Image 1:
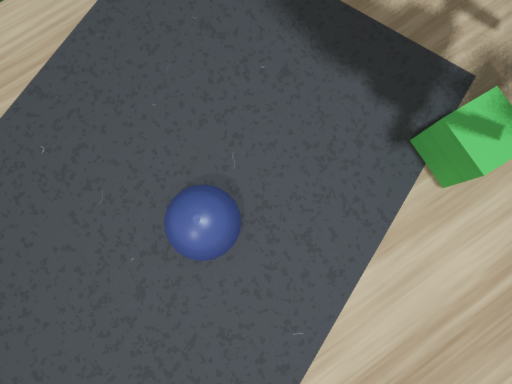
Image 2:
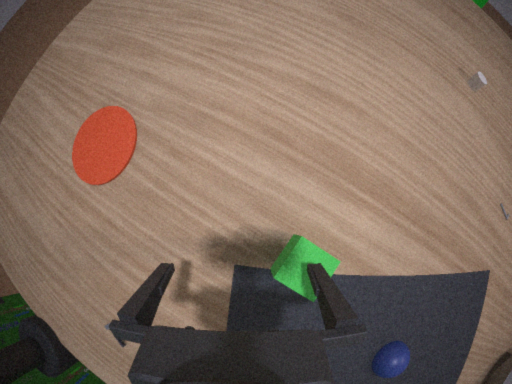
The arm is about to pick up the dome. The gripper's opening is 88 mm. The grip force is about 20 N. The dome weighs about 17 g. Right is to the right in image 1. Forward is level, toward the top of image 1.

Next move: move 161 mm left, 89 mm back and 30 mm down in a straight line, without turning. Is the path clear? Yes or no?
Yes
